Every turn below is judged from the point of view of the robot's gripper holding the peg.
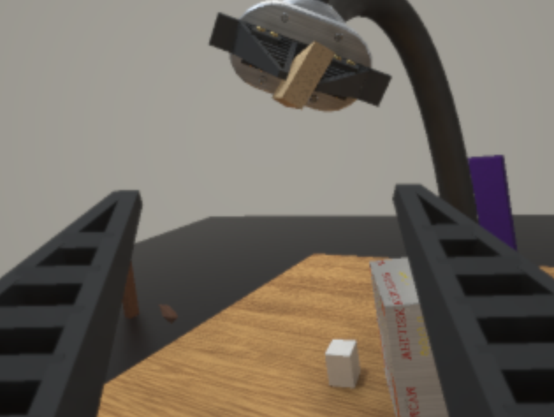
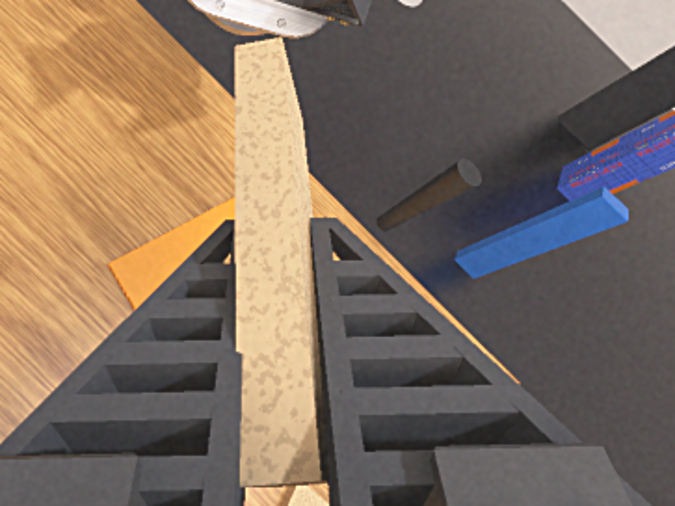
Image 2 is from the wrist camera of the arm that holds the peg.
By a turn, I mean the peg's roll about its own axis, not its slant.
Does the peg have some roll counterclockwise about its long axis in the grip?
Yes
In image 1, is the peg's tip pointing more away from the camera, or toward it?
Toward
